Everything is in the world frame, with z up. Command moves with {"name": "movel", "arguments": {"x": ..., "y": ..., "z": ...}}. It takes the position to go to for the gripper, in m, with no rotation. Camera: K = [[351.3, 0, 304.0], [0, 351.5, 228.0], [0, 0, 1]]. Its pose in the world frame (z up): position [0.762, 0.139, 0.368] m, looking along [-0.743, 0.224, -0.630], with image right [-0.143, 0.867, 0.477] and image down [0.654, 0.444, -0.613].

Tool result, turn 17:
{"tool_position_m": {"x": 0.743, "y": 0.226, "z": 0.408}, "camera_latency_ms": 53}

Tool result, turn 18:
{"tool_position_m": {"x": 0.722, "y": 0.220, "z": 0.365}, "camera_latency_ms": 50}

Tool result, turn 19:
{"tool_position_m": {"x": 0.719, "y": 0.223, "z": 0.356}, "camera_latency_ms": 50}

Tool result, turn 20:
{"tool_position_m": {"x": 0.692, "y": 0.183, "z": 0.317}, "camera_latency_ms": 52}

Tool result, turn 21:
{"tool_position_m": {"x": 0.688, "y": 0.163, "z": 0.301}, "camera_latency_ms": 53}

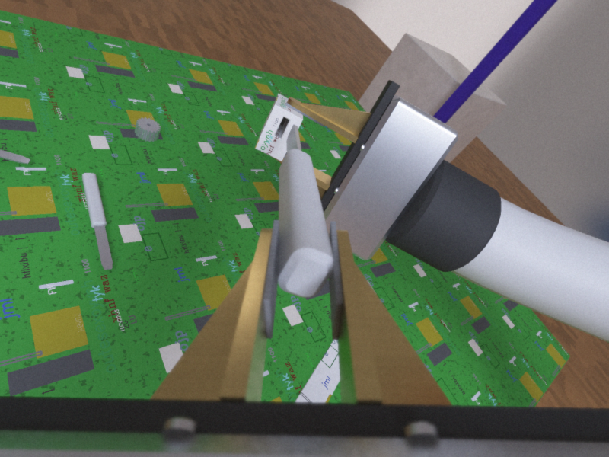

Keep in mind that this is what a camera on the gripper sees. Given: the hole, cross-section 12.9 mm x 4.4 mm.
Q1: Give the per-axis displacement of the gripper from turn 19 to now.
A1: {"x": -0.031, "y": -0.060, "z": -0.055}
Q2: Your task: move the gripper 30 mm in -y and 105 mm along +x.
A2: {"name": "movel", "arguments": {"x": 0.793, "y": 0.133, "z": 0.301}}
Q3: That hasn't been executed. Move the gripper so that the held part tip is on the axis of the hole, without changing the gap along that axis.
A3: {"name": "movel", "arguments": {"x": 0.690, "y": 0.159, "z": 0.296}}
